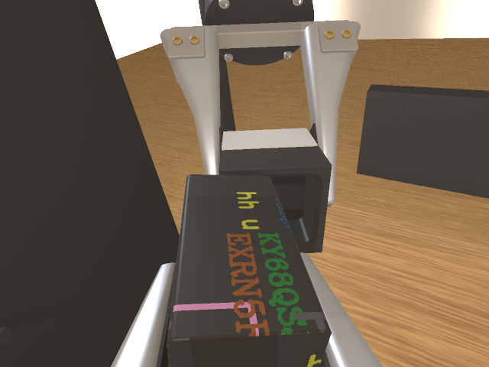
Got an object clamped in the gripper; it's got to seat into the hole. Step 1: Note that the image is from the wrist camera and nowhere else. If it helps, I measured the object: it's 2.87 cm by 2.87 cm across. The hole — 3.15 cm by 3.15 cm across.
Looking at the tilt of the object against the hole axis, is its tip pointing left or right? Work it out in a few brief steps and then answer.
Tip at (227, 209)
50 mm back along its center line: (241, 341)
If it were straight, that would be at (221, 338)
The difference has a component of 19.8 px right
At about 4.66 px/mm, that's 19.8 / 4.66 = 4.2 mm
Its rear end leans asin(4.2 / 50) = 5° that way, so its tip points left
Final answer: left
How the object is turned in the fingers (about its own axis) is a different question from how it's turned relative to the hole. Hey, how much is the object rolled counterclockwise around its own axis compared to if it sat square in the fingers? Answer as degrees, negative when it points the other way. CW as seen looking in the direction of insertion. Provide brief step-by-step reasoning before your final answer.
Across its tip, its midline runs from (186, 209) to (266, 209)
Square in the fingers, that would run from (187, 213) to (266, 206)
So it's rolled about 7° clockwise
Final answer: -7
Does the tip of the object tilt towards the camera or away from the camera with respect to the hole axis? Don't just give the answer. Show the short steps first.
If it were straight, the object would be seen about 33° from end-on
It's seen about 35° from end-on
Its rear end leans 35 - 33 = 2° away from the camera, so its tip points towards the camera
Final answer: towards
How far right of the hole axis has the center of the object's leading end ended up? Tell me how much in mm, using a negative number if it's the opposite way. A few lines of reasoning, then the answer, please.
Tip at (227, 209), hole at (274, 215)
Gap along the axis ≈ 6.2 mm
Pushed straight in, it lands at (227, 200)
Its miss has a component of 45.8 px left
Scale that way ≈ 2.59 px/mm
Offset = 45.8 / 2.59 = 17.7 mm
Final answer: -17.7
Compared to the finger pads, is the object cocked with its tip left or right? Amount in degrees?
2 deg left
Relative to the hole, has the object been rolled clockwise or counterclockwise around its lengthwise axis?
clockwise
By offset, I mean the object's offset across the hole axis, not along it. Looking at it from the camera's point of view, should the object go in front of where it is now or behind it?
behind
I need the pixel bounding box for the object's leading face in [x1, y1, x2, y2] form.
[186, 173, 270, 240]
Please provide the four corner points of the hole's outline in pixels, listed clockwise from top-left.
(232, 181), (318, 177), (311, 244), (236, 248)
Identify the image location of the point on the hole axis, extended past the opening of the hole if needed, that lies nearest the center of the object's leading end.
(276, 224)
